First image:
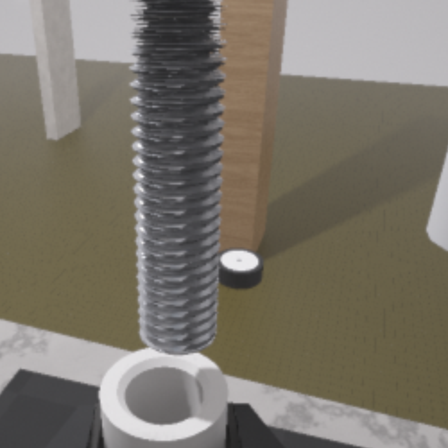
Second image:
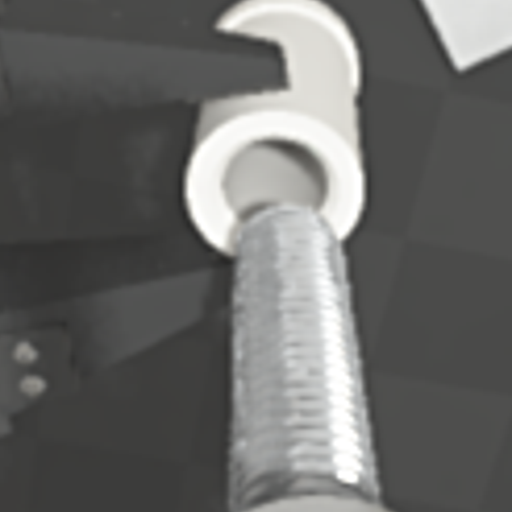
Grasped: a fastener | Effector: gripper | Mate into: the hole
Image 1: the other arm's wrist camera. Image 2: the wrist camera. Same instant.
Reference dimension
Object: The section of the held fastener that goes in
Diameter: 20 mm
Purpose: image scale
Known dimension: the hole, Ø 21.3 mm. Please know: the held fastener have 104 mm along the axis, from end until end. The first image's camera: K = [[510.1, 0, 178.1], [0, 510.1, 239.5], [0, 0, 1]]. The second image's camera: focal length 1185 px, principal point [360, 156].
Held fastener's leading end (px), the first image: [178, 333]
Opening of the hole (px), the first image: [164, 388]
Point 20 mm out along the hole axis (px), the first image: [163, 328]
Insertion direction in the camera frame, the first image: [0.00, 0.88, 0.47]
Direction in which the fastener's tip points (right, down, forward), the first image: [0.00, 0.90, 0.43]
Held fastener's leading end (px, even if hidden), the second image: [287, 249]
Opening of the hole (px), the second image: [275, 191]
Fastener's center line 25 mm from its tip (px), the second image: [292, 323]
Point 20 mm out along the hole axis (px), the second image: [272, 241]
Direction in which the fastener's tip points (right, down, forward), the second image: [-0.09, -0.43, 0.90]
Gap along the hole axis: 17 mm
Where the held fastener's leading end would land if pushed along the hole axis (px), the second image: [288, 206]
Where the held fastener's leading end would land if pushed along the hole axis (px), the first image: [178, 382]

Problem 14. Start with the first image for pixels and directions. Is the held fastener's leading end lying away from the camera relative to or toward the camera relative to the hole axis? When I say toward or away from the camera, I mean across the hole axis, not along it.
Away

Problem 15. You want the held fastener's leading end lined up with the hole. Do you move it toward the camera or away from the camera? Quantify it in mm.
2 mm toward

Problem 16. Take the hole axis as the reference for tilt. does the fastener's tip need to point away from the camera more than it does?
yes

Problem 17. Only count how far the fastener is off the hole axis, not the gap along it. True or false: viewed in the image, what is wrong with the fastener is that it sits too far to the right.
True

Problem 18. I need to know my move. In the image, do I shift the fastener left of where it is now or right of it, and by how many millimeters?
Left of it, 4 mm

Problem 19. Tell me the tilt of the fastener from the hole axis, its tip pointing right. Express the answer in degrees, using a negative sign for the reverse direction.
0

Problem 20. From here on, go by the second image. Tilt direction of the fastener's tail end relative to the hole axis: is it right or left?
Right

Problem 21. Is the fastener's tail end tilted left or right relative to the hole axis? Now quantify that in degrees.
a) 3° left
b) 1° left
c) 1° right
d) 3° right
d

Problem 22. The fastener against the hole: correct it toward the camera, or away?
toward the camera

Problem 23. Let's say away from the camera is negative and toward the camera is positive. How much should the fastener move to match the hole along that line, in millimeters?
+3 mm
